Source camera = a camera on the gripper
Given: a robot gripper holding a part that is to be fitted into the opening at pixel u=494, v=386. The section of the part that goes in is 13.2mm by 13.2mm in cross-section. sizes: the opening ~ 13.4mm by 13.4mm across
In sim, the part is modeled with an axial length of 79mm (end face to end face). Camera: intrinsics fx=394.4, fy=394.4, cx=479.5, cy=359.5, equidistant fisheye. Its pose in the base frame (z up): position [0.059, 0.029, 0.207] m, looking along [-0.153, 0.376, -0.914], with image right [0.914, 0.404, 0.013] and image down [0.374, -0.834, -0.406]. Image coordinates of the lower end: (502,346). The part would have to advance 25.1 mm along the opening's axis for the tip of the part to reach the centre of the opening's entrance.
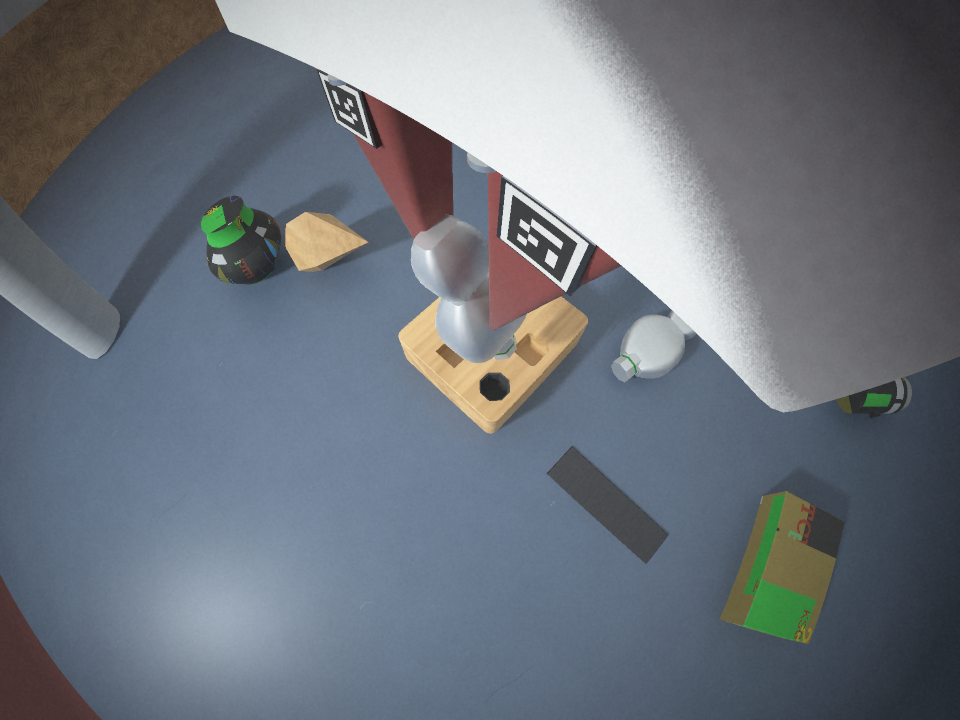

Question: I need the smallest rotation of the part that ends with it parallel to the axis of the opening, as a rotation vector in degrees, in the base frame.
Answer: [-8, 15, 0]

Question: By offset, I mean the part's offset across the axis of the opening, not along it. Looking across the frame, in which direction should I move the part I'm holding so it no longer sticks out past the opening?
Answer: To the left.

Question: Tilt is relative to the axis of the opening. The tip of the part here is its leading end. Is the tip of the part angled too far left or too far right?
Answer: Too far right

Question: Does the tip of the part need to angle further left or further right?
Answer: Further left

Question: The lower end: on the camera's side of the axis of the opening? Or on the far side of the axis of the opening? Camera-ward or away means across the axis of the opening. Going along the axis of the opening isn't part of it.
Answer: Far side

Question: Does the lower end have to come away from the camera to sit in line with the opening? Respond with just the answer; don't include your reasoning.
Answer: No

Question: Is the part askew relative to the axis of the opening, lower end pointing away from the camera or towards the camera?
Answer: Away

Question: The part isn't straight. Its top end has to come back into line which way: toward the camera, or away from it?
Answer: away

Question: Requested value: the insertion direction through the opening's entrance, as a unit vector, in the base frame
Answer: [0.00, 0.00, -1.00]

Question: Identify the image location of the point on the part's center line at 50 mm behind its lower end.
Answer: (467,285)

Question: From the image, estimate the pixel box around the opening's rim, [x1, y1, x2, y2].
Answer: [481, 373, 508, 399]

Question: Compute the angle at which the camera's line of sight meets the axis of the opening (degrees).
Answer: 20°

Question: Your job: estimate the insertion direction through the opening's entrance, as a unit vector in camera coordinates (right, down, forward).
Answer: [-0.01, 0.41, 0.91]

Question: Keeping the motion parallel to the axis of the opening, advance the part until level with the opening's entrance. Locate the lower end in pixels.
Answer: (498,368)
